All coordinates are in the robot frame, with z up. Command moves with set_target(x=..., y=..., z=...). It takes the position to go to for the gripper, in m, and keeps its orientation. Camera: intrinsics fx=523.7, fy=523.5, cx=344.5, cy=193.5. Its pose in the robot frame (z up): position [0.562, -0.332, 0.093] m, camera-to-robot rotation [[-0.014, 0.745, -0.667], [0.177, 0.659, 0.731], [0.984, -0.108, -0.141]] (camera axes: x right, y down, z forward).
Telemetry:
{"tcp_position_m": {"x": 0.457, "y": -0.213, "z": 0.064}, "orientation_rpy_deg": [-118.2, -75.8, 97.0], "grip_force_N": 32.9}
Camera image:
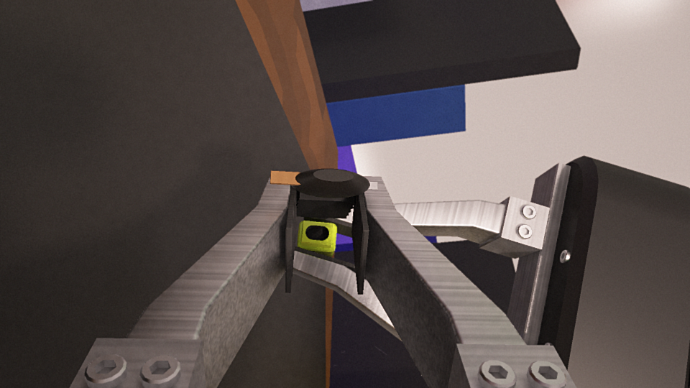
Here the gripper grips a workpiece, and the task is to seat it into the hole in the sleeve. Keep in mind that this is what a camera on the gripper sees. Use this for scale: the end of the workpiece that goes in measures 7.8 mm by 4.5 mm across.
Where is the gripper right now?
{"x": 0.457, "y": -0.213, "z": 0.064}
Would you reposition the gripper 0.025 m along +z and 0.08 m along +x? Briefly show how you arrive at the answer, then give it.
Now at {"x": 0.457, "y": -0.213, "z": 0.064}
Move by {"x": 0.080, "y": 0.000, "z": 0.025}
x: 0.457 + 0.080 = 0.537
y: -0.213 + 0.000 = -0.213
z: 0.064 + 0.025 = 0.089
Answer: set_target(x=0.537, y=-0.213, z=0.089)
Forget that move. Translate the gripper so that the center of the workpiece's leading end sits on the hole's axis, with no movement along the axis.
set_target(x=0.460, y=-0.211, z=0.063)
